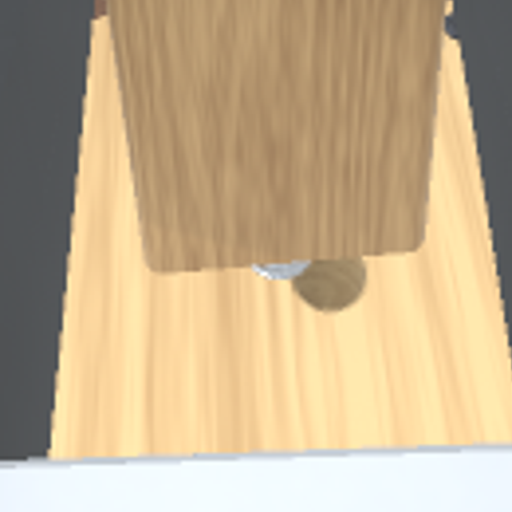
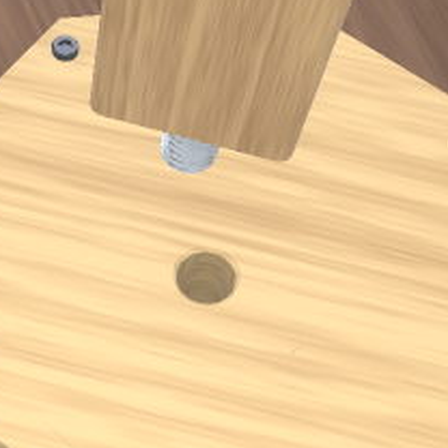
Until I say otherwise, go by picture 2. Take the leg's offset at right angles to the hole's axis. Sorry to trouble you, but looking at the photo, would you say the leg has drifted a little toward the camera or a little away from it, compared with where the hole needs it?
away

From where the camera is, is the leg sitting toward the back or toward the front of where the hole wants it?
back

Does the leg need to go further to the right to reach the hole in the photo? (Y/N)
Y

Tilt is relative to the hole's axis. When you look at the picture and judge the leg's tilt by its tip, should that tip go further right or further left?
The tip should go further right.

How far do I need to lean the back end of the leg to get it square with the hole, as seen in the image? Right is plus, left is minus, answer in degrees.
-2°
